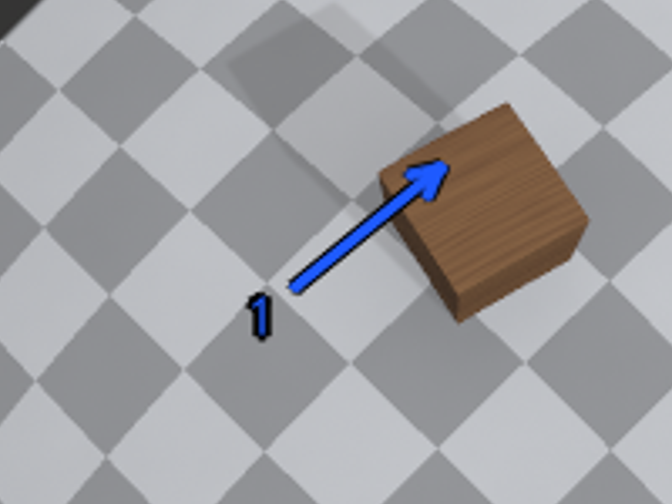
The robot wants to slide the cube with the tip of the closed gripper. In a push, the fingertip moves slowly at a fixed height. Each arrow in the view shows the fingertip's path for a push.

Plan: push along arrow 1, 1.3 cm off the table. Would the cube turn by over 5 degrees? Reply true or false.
true
